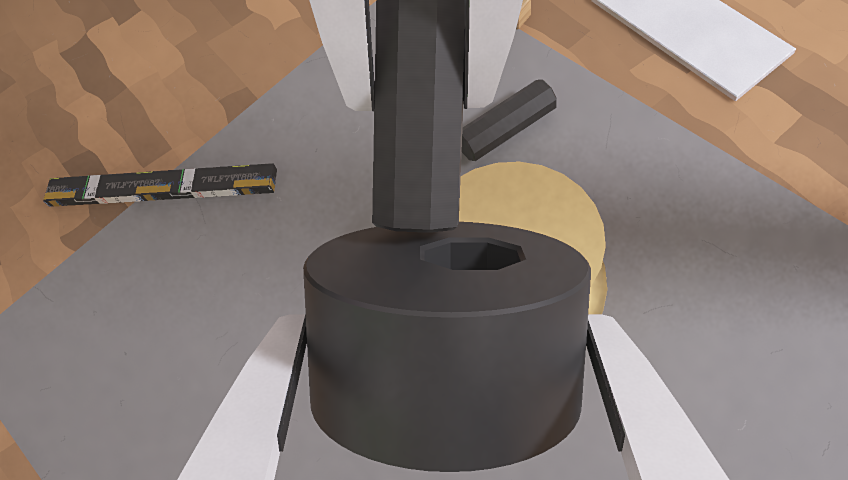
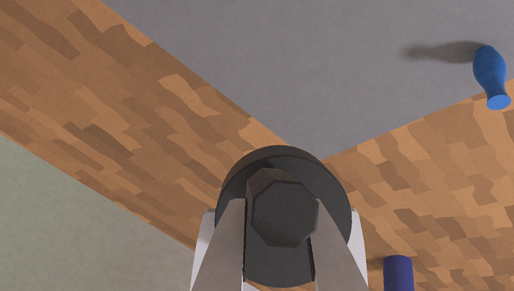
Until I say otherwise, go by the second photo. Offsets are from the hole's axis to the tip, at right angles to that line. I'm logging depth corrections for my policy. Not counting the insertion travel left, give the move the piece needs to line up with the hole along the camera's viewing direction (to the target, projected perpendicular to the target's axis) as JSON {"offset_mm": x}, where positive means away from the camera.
{"offset_mm": 15.0}
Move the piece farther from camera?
Yes
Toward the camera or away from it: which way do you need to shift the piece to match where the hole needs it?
Away
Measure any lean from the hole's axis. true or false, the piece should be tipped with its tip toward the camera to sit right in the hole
true
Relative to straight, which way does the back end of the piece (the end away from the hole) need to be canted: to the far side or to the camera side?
Far side
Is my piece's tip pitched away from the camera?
Yes.
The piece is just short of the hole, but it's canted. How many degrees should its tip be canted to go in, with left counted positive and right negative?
-4°
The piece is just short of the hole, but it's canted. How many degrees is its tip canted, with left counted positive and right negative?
+4°
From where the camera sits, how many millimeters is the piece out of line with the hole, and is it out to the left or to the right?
9.2 mm, to the left
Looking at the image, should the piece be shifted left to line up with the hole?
No
